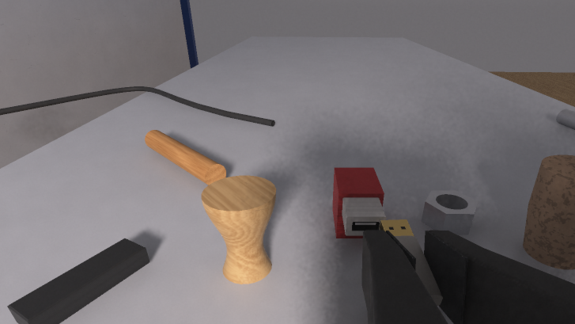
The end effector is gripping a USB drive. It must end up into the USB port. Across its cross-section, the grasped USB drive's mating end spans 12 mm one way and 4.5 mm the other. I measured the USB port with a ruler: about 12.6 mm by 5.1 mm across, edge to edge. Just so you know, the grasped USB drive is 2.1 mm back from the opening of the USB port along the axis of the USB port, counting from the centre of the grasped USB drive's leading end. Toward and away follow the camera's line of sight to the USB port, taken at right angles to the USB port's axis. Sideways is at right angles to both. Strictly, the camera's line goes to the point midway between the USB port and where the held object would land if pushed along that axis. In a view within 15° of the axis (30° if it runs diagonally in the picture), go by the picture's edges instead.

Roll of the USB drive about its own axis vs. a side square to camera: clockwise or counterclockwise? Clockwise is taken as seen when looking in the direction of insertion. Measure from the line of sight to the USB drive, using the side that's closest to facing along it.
clockwise
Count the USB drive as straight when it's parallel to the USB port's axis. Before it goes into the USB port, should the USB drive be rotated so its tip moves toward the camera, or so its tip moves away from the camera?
It should be rotated so its tip moves away from the camera.
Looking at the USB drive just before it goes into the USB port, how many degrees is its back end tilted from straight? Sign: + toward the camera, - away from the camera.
-8.8°
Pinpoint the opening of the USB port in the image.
(365, 226)
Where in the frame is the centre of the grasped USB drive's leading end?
(393, 223)
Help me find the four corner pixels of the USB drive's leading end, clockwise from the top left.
(380, 219), (407, 219), (405, 226), (379, 227)
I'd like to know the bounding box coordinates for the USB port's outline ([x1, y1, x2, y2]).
[351, 221, 379, 231]
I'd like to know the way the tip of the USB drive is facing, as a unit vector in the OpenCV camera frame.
[-0.06, -0.61, 0.79]
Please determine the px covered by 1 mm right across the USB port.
2.2
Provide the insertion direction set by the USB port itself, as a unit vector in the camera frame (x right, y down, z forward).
[-0.01, -0.50, 0.87]
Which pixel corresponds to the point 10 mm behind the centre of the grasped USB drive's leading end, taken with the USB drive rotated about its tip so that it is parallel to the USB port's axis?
(398, 236)
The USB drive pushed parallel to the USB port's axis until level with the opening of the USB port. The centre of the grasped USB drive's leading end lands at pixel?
(392, 220)
